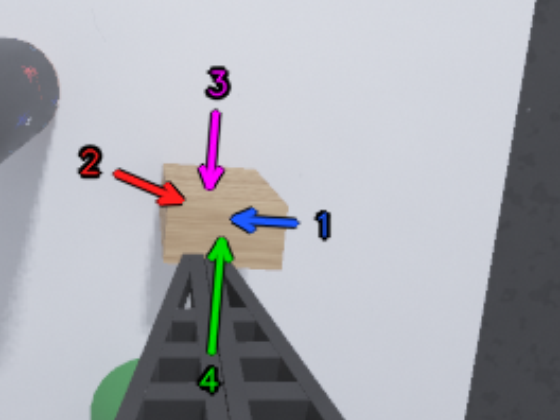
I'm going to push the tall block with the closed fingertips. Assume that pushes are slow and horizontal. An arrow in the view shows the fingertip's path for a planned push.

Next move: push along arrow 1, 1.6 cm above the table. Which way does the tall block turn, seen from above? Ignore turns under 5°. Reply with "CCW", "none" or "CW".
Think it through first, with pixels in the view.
The push goes from (294, 223) to (235, 219).
In the view, it goes mostly left.
The center of mass is at (214, 210). Projected to the push's height, it's at (210, 199).
The push's line passes below the center of mass.
Pushing left, below the center of mass, turns it clockwise.
Answer: CW
